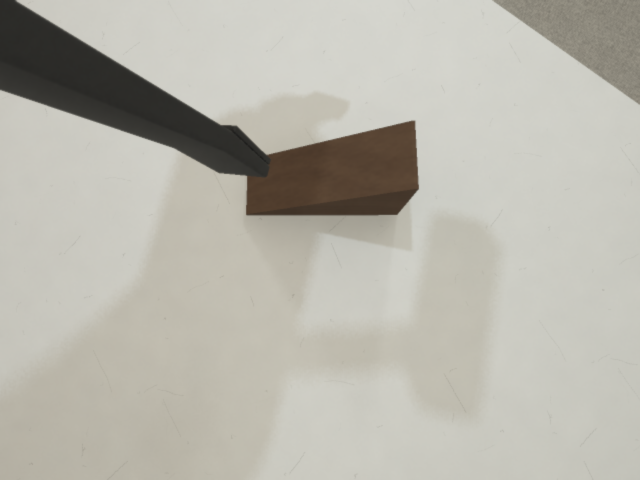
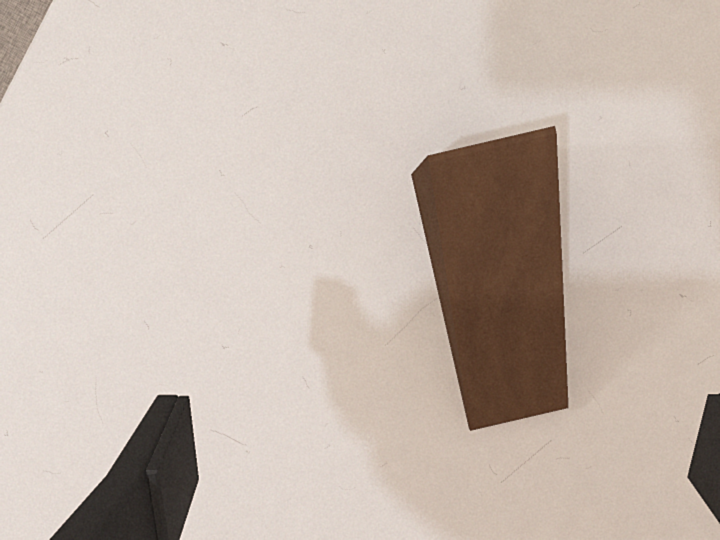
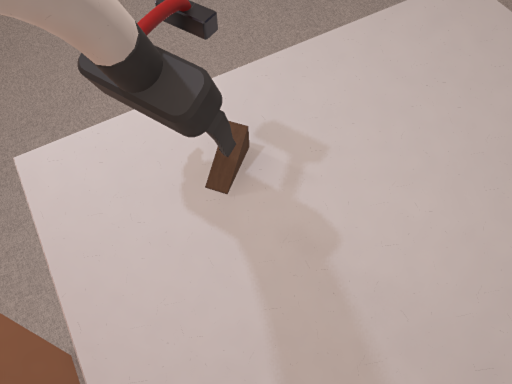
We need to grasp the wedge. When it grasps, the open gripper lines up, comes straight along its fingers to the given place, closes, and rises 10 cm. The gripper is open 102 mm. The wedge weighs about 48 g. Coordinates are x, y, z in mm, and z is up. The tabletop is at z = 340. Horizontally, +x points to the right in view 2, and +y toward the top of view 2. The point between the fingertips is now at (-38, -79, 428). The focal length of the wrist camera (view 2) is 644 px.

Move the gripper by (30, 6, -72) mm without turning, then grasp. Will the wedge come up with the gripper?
No.

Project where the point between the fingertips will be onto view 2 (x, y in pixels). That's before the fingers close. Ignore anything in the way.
(507, 346)
